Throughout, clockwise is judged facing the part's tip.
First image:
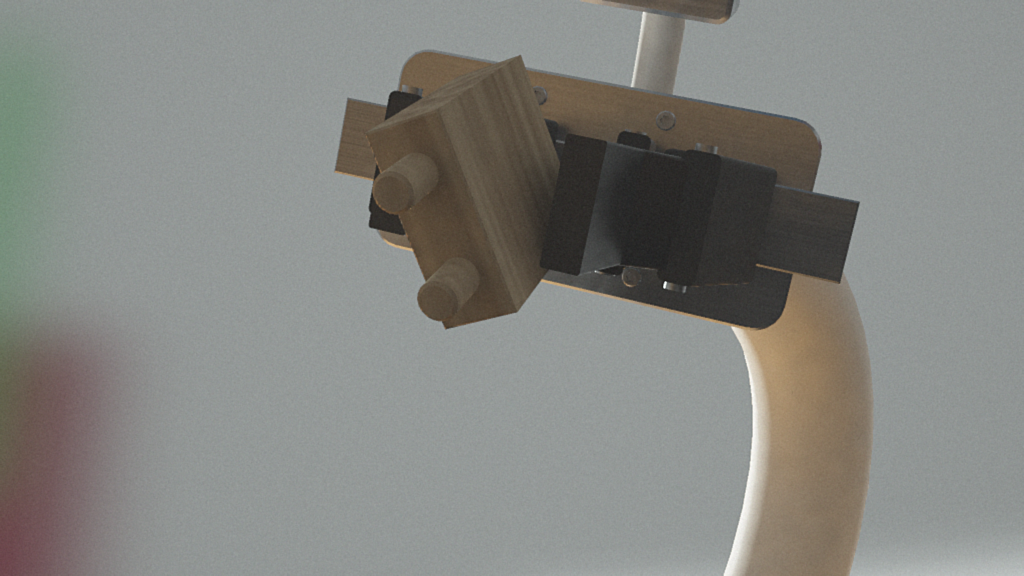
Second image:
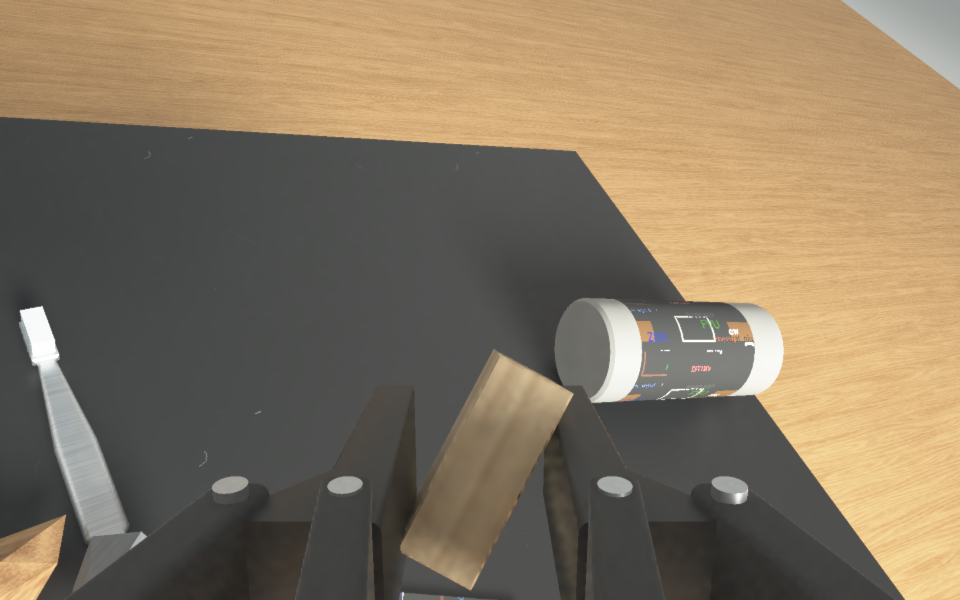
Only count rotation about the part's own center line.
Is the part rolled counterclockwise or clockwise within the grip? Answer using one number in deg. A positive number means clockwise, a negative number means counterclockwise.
-28
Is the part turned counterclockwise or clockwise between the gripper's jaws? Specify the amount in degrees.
Counterclockwise, 28°
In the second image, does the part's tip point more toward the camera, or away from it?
Away
